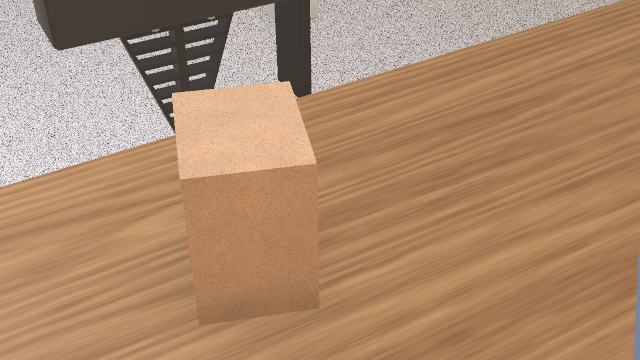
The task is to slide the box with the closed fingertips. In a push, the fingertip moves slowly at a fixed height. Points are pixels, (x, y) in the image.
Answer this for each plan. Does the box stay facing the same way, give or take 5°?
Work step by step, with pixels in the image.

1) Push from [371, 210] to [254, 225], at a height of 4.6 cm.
Center of mass: [245, 200]
Looking along the push, its line passes 1.9 cm left of the center of mass.
Pushing on the left turns it clockwise.
Answer: No.
